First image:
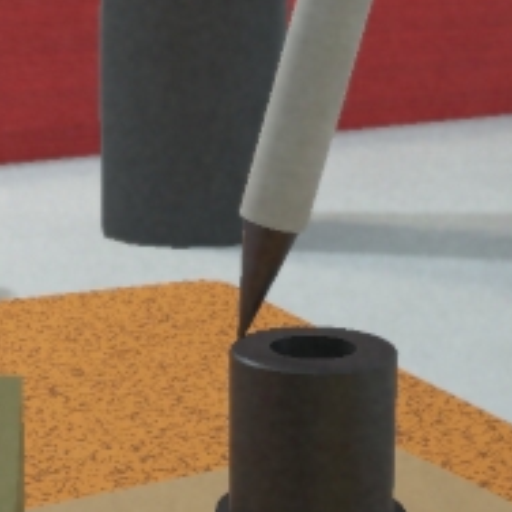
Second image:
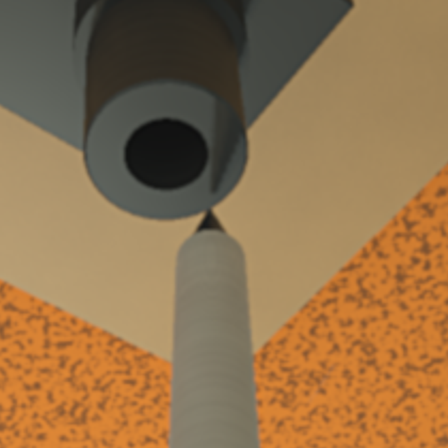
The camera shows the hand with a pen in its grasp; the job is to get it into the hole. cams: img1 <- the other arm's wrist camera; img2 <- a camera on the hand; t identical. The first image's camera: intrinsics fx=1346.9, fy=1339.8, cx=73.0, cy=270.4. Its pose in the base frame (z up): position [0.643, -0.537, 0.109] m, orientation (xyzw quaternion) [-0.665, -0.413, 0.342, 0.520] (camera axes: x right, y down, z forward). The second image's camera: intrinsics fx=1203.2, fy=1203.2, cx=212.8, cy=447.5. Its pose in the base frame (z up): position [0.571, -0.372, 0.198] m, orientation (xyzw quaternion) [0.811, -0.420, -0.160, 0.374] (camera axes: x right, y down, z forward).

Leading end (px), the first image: (240, 337)
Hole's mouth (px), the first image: (313, 347)
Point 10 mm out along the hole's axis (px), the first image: (314, 277)
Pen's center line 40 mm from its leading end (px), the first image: (318, 56)
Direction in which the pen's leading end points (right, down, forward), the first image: [-0.22, 0.93, 0.30]
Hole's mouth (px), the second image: (166, 155)
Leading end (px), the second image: (209, 211)
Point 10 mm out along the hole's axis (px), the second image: (168, 198)
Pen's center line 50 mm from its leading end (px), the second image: (213, 389)
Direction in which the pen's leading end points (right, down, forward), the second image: [-0.01, -0.55, 0.83]
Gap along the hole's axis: 2 mm
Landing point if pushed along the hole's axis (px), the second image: (209, 203)
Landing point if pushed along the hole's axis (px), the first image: (240, 351)

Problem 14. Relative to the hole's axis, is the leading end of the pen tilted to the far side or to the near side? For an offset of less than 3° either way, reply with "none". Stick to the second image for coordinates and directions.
Far side

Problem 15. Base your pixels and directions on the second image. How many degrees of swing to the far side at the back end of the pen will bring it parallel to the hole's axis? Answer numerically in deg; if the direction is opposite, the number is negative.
+15

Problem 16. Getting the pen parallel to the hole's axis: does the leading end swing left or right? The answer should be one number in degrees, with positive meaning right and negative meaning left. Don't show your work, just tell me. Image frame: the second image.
-2

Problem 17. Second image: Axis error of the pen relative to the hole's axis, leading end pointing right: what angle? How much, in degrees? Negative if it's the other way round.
+2

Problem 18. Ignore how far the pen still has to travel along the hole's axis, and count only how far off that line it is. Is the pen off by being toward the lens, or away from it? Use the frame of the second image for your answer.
Away from the lens, 9 mm.

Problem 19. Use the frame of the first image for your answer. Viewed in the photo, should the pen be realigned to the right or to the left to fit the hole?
Right
